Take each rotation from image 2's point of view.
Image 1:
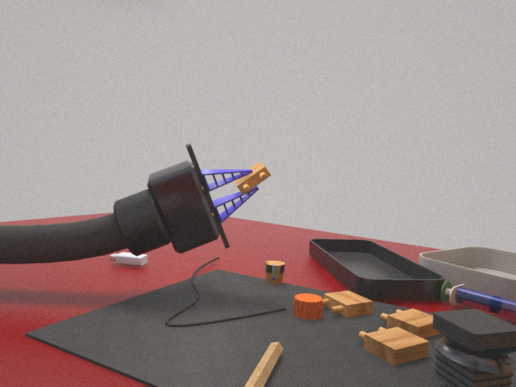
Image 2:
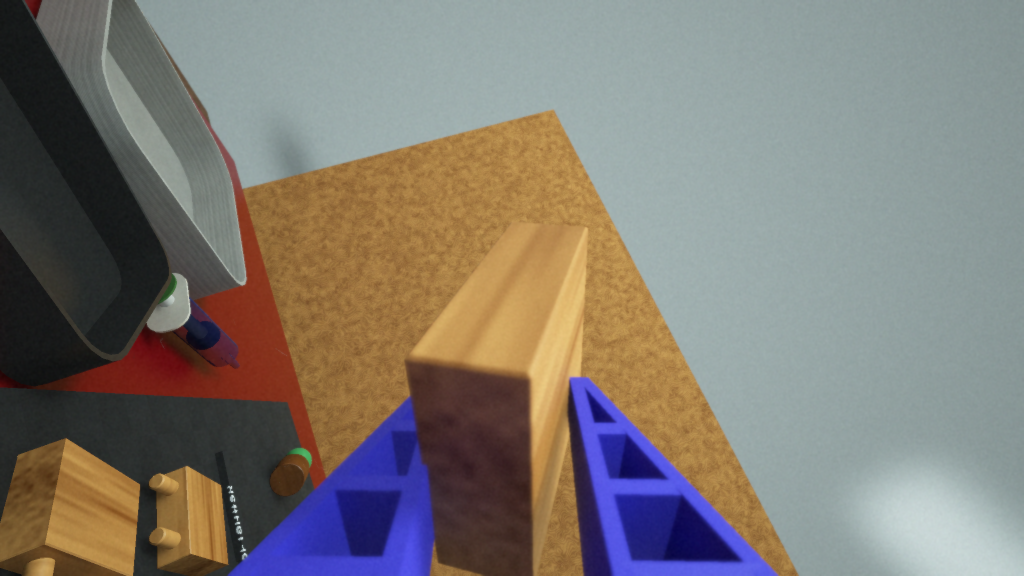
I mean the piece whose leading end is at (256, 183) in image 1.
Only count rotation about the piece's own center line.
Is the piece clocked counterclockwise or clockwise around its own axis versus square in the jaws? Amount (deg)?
15° clockwise
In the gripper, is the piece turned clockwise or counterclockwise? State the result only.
clockwise
